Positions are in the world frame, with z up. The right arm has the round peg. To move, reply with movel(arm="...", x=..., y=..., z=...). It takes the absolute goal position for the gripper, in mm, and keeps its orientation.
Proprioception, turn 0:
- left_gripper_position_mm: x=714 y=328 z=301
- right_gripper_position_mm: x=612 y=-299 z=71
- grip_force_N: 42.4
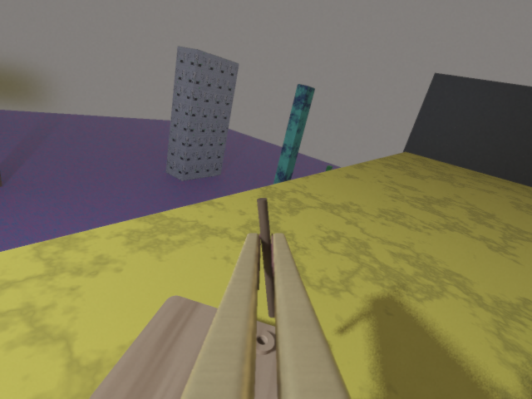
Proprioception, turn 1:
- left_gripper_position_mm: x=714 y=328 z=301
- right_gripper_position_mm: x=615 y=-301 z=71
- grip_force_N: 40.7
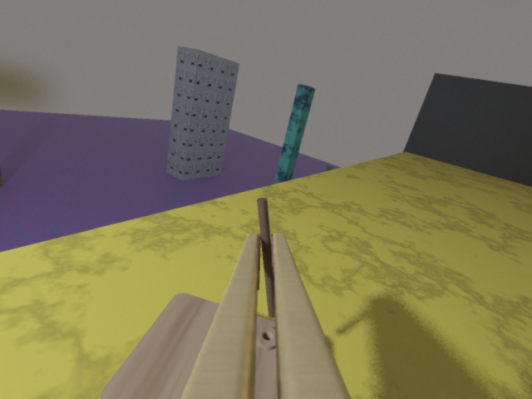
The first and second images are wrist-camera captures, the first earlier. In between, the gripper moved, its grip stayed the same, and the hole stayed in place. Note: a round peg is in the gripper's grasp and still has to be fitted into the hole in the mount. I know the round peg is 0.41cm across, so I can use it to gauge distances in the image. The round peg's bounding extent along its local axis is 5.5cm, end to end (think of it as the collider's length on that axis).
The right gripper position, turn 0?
x=612 y=-299 z=71
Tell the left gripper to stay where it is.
movel(arm="left", x=714, y=328, z=301)
